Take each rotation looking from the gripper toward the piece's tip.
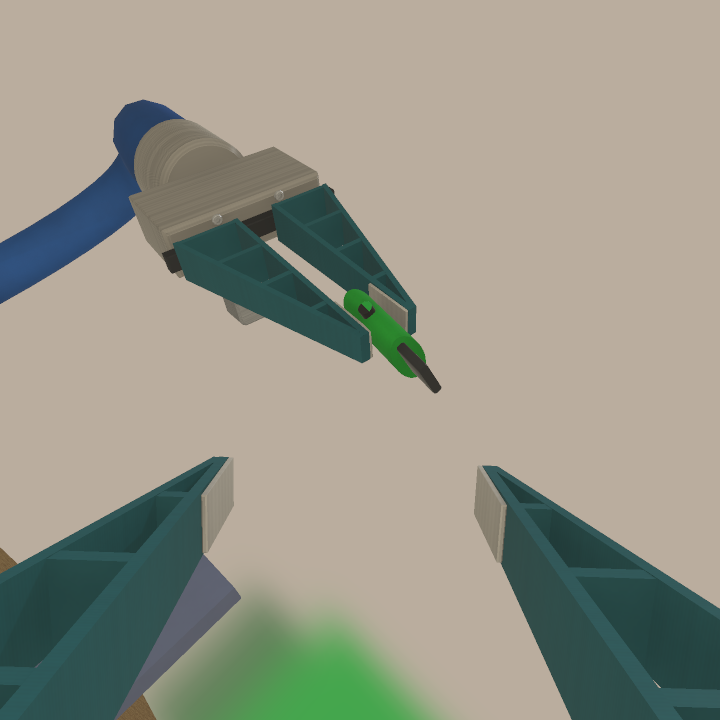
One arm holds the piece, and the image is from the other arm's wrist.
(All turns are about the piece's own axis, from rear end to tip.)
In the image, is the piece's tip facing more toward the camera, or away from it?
Toward
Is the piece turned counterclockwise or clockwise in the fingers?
Clockwise
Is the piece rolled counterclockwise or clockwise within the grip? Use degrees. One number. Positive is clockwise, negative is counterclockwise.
25
